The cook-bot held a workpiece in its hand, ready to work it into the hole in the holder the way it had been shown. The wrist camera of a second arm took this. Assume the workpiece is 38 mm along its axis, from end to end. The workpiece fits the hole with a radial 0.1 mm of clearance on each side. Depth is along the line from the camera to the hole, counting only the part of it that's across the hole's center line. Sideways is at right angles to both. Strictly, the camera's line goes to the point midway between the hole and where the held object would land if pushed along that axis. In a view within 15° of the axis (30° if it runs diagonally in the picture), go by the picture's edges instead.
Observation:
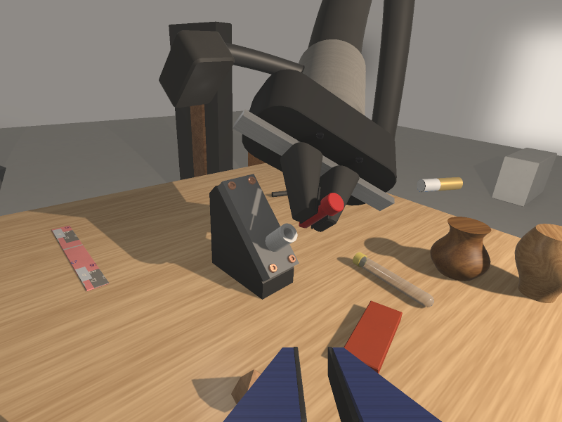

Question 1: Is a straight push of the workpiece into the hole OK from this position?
Yes. It's lined up and straight, so slide it straight in.

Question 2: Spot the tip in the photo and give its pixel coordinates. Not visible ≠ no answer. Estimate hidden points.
(300, 225)

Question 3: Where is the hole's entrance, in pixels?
(289, 232)

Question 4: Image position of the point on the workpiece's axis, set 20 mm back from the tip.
(318, 213)

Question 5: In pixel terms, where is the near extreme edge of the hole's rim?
(285, 235)

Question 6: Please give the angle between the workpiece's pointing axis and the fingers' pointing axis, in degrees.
90

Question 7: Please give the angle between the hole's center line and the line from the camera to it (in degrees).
41

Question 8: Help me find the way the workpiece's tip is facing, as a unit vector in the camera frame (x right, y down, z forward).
[-0.53, 0.41, 0.74]

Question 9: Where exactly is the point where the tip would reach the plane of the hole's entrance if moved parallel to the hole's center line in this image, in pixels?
(289, 232)
